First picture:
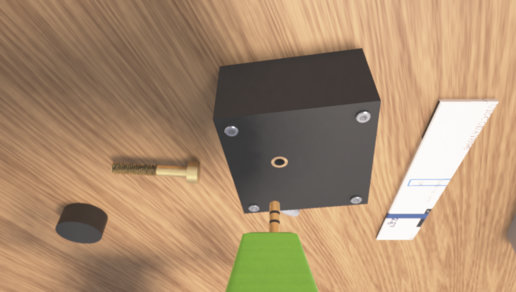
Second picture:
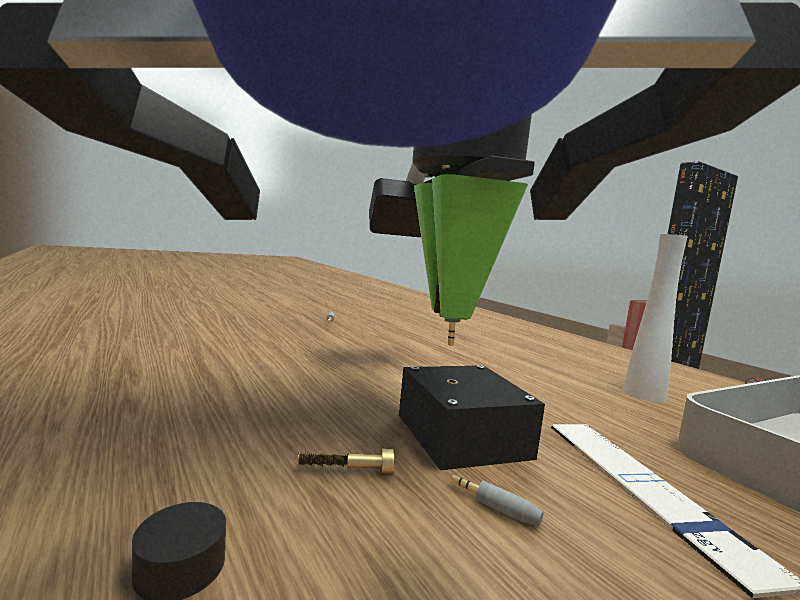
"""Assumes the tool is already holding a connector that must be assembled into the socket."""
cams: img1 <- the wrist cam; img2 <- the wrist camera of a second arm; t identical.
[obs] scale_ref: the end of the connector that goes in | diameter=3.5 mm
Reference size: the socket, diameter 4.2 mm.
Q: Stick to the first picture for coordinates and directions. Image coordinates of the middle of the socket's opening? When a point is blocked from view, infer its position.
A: (279, 162)
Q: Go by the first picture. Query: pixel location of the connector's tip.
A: (274, 202)
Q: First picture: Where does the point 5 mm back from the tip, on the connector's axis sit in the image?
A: (274, 215)
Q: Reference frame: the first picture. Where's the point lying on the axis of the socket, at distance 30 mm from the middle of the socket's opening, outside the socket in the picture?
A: (282, 231)
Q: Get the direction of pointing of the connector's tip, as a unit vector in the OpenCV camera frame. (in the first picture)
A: [0.05, -0.73, 0.69]
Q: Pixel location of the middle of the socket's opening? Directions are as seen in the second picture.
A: (452, 381)
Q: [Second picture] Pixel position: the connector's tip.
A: (450, 345)
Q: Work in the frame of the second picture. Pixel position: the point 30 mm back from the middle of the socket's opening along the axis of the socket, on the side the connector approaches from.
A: (458, 330)
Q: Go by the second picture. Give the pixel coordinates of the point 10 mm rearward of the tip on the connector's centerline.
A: (451, 327)
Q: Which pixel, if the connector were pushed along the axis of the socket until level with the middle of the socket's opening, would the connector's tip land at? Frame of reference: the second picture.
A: (446, 379)
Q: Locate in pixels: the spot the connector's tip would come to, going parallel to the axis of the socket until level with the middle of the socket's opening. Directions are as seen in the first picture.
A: (273, 157)
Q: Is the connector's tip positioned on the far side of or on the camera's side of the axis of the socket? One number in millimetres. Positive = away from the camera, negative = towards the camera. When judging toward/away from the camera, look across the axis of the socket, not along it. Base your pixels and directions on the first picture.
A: -2.8
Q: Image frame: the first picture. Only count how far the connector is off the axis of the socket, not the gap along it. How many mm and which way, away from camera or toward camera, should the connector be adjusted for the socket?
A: 2.8 mm away from the camera.
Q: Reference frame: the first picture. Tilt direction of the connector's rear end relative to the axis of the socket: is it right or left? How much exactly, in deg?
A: 3° left
